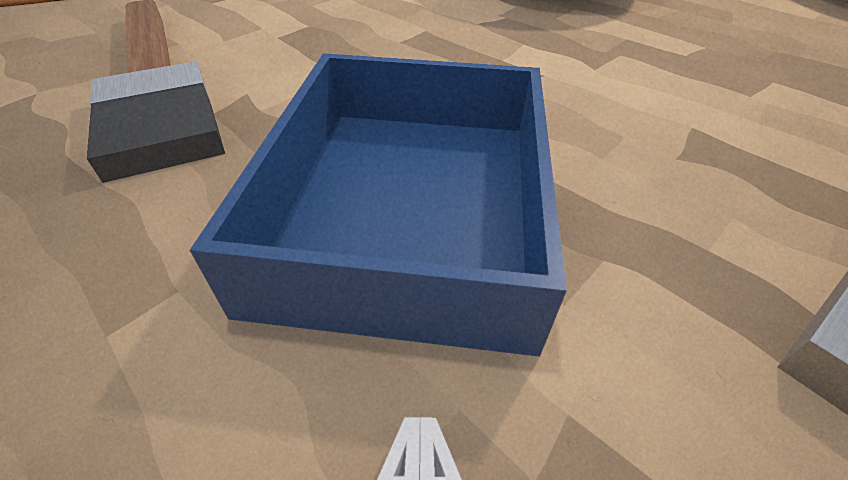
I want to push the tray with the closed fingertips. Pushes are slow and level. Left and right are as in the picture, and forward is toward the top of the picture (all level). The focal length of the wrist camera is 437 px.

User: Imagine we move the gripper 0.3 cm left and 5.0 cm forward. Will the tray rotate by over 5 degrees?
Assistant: No
